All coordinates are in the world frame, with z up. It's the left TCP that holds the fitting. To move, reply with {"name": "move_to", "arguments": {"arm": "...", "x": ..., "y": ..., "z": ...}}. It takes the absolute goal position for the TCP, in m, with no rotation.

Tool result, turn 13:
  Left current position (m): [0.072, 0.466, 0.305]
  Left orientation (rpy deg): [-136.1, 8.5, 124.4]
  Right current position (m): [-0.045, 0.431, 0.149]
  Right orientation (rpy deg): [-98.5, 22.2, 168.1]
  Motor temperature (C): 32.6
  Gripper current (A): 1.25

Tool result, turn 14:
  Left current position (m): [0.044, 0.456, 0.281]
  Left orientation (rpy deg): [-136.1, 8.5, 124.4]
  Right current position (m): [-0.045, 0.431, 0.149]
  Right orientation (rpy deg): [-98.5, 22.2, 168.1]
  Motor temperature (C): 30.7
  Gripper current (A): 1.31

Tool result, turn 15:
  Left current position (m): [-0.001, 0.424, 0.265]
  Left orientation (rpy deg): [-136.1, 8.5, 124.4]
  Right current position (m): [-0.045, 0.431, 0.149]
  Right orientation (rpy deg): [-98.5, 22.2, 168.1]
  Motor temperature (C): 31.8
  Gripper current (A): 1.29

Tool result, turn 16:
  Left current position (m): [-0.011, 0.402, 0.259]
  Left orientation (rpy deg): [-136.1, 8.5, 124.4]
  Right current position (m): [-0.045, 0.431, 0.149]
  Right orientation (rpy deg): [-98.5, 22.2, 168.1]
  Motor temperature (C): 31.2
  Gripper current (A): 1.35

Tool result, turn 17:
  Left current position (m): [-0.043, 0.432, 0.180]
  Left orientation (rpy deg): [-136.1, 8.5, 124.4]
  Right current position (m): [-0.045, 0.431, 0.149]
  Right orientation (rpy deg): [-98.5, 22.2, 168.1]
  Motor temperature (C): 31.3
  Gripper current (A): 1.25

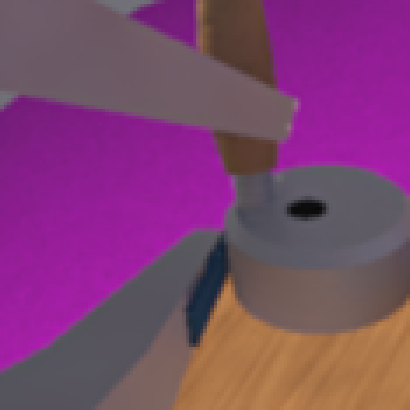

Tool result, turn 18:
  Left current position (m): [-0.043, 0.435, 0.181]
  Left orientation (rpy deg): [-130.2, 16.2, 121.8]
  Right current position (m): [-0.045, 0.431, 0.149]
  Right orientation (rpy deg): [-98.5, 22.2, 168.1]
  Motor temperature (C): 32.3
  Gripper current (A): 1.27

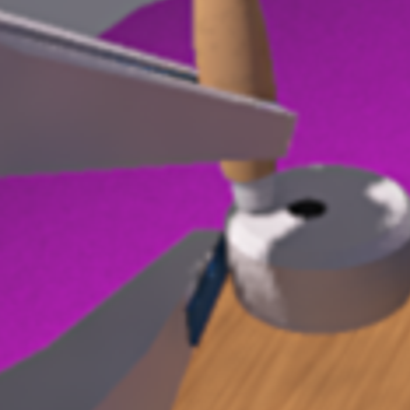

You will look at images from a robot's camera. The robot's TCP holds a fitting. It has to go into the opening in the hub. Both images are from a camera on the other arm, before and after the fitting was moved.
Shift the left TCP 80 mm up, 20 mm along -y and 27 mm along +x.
{"name": "move_to", "arguments": {"arm": "left", "x": -0.016, "y": 0.415, "z": 0.261}}
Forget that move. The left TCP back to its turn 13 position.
{"name": "move_to", "arguments": {"arm": "left", "x": 0.072, "y": 0.466, "z": 0.305}}
